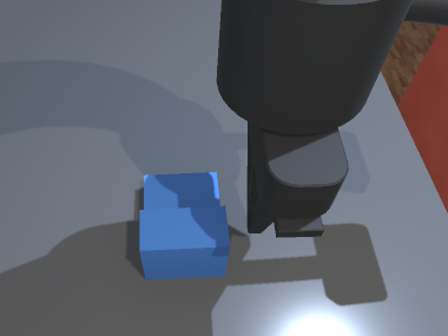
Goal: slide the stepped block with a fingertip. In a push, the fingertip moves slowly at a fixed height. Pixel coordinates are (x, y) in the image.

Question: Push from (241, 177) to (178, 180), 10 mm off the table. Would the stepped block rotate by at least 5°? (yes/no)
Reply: yes
